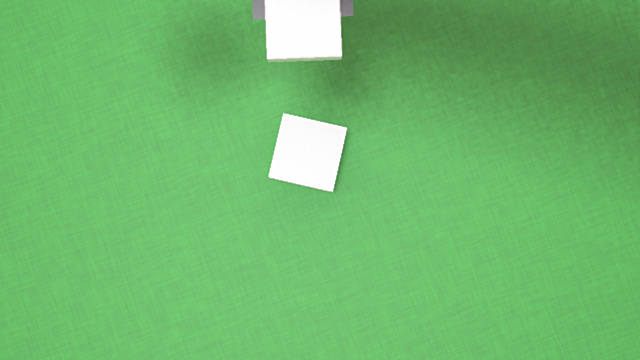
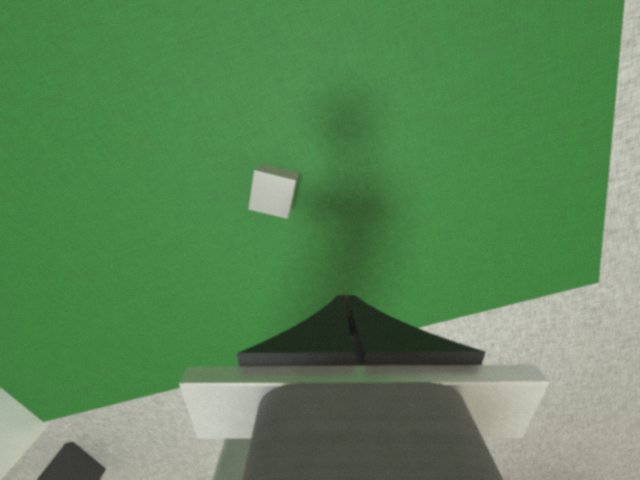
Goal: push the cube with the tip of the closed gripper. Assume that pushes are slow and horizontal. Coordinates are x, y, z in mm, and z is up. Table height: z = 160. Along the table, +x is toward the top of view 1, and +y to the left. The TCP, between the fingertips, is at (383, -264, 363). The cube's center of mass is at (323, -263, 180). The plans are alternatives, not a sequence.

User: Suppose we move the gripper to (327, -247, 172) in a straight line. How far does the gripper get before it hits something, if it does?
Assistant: About 172 mm

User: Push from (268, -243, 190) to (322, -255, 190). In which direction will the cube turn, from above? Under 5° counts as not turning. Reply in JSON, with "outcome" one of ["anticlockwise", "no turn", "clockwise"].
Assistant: {"outcome": "clockwise"}

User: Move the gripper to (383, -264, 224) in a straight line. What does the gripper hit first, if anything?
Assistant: Nothing

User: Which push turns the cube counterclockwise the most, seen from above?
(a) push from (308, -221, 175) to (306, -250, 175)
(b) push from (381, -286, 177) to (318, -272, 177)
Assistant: (a)

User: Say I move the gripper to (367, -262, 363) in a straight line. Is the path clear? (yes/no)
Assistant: yes

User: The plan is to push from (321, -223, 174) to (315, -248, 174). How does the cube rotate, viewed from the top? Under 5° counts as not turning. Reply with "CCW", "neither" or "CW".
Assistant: CCW
